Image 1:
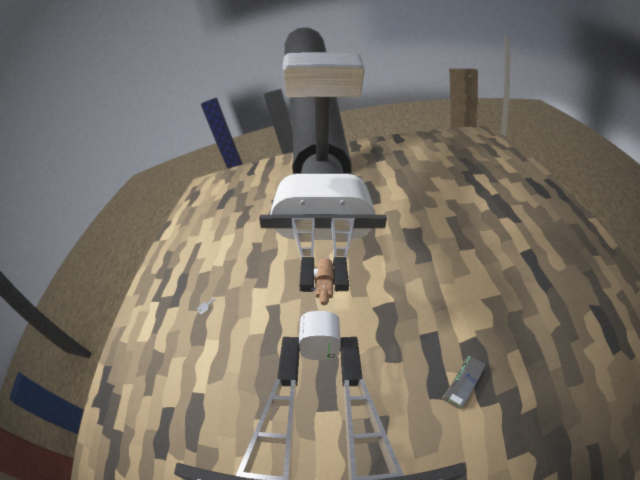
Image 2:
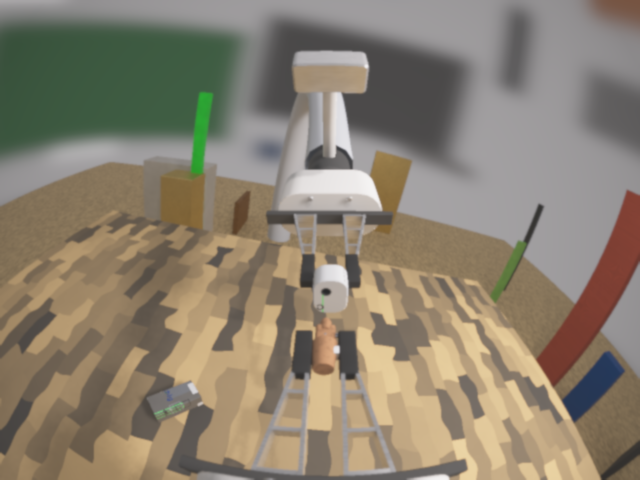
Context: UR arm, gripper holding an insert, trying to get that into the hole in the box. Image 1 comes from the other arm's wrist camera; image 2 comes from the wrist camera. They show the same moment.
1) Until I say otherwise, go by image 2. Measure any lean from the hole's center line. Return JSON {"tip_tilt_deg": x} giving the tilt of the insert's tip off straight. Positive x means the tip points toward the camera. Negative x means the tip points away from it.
{"tip_tilt_deg": -2}
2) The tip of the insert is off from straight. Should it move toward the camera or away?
toward
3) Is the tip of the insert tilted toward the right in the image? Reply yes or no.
yes
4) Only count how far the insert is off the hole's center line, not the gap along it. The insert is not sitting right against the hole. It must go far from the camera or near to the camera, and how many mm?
Near to the camera, by 6.7 mm.
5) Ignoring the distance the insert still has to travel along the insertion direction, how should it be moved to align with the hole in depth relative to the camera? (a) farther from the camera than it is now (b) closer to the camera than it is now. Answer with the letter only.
b
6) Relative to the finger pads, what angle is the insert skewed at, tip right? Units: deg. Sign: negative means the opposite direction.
2
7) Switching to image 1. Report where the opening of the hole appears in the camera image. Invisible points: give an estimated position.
[324, 320]
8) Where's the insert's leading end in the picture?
[324, 303]
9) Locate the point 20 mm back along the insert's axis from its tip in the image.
[324, 279]
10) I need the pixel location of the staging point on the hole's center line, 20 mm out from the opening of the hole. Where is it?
[324, 293]
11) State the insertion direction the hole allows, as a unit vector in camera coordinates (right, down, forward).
[0.00, 0.61, -0.79]
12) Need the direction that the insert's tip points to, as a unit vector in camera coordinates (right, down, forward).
[-0.03, 0.64, -0.76]
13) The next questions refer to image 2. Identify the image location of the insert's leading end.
[326, 320]
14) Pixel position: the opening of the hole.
[326, 292]
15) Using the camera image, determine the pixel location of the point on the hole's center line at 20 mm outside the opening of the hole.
[325, 315]
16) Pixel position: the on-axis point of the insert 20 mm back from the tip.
[324, 346]
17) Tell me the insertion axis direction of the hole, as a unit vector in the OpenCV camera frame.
[0.02, -0.50, 0.87]
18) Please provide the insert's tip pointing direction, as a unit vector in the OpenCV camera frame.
[0.05, -0.46, 0.88]
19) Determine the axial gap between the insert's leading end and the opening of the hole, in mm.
17.7
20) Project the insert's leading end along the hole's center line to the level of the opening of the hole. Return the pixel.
[326, 299]
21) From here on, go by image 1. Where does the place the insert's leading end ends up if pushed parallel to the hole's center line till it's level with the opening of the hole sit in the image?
[324, 326]
